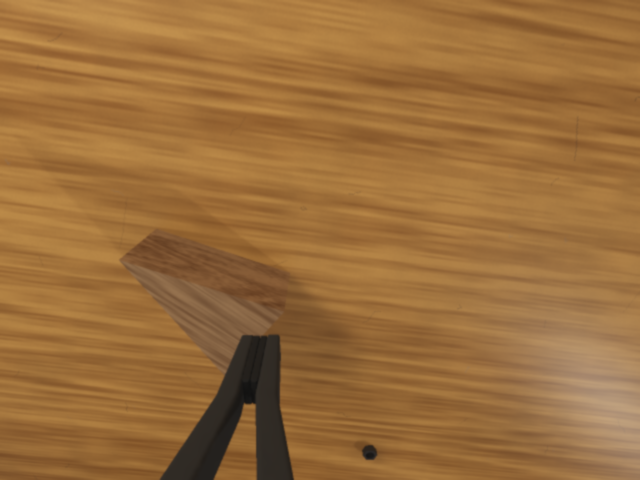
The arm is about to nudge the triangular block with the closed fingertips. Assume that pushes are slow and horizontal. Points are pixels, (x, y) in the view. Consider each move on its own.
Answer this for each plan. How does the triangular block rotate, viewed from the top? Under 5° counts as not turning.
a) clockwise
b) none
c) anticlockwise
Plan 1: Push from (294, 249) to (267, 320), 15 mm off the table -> a
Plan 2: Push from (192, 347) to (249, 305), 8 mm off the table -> c
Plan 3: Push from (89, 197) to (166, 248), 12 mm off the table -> b
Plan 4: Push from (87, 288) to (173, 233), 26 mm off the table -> a
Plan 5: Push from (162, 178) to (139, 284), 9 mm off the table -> c
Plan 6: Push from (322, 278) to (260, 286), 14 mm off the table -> b
